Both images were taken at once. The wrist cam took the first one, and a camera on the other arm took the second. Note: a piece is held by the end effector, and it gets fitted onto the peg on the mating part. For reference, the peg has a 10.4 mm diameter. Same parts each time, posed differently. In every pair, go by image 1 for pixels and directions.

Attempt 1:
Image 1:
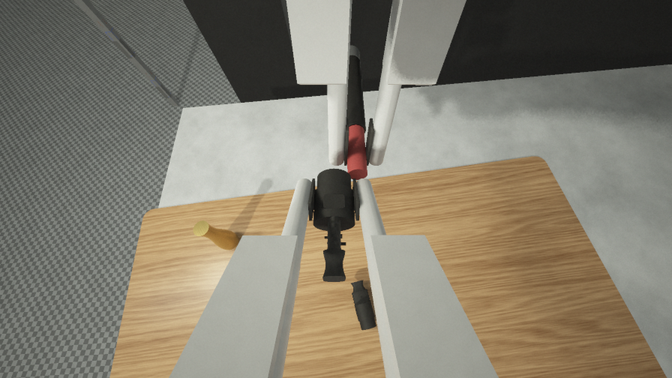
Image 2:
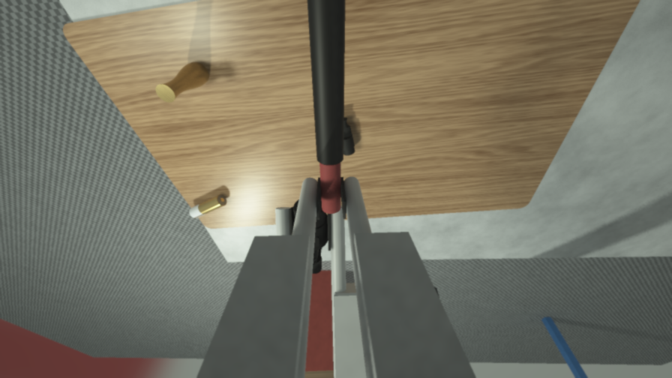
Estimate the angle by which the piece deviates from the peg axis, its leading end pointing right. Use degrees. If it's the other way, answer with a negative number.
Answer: 0
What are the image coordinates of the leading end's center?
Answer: [334, 177]
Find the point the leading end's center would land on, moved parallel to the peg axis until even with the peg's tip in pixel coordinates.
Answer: [334, 177]
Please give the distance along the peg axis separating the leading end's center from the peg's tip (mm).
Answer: 0 mm

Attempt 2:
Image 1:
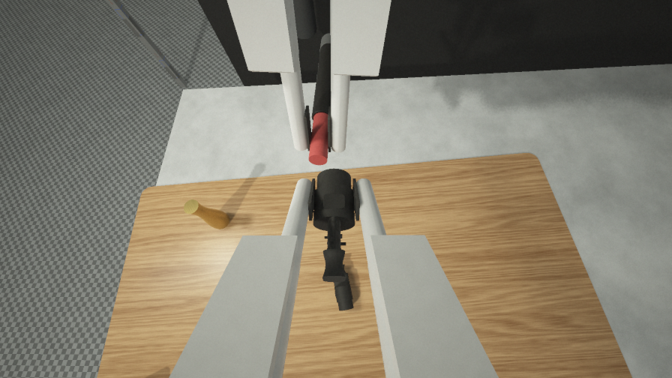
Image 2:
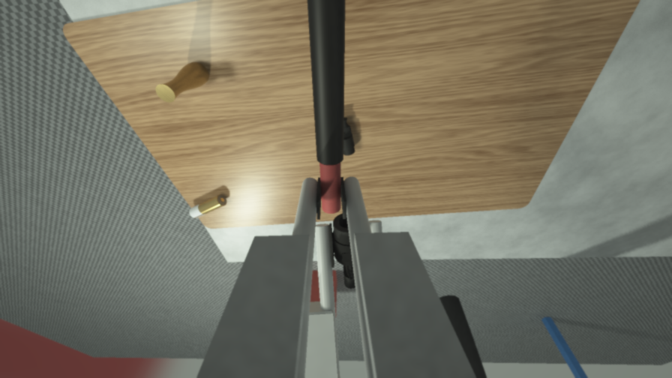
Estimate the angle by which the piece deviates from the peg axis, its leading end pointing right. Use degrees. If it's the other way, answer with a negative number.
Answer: -3
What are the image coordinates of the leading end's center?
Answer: [334, 177]
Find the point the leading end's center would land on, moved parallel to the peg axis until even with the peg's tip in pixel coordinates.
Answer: [335, 160]
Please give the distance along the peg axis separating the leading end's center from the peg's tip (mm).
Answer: 11 mm
